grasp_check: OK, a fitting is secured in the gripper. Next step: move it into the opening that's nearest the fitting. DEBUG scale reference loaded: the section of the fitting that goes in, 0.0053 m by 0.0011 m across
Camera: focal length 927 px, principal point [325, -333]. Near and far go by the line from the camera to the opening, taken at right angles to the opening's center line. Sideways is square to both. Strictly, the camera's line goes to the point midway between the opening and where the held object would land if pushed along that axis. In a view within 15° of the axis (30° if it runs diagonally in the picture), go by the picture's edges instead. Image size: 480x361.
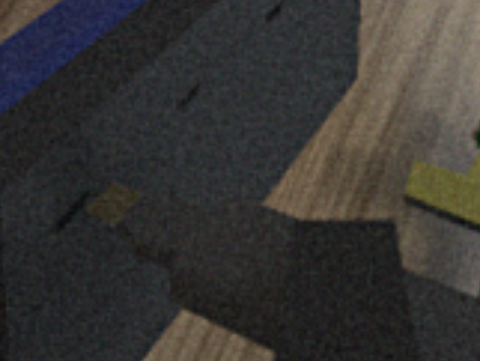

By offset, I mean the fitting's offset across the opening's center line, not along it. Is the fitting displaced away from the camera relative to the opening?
Yes
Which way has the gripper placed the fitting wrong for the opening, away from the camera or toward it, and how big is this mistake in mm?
Away from the camera, 2.8 mm.
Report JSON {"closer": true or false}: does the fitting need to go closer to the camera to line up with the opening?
{"closer": true}
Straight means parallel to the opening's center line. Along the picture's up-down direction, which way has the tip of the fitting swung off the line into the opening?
Downward
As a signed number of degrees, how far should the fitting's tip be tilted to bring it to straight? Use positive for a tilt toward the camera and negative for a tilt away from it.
+2°
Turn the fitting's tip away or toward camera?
toward
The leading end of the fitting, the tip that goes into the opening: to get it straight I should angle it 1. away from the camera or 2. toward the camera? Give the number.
2
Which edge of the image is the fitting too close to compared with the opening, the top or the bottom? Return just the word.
top
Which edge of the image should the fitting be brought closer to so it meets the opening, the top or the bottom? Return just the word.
bottom
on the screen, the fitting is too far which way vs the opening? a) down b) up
b
